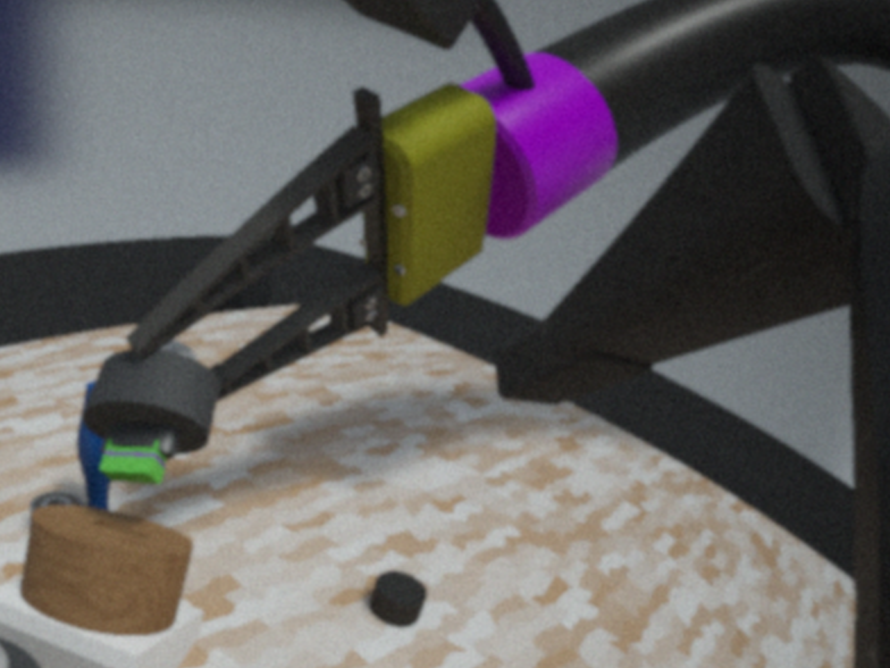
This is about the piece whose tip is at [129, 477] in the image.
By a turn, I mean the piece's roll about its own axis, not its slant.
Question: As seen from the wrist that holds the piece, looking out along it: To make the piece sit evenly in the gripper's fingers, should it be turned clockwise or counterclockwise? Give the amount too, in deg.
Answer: 8 degrees counterclockwise
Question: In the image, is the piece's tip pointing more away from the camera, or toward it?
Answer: toward
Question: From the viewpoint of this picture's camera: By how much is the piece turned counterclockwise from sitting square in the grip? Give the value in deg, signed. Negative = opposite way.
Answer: +8
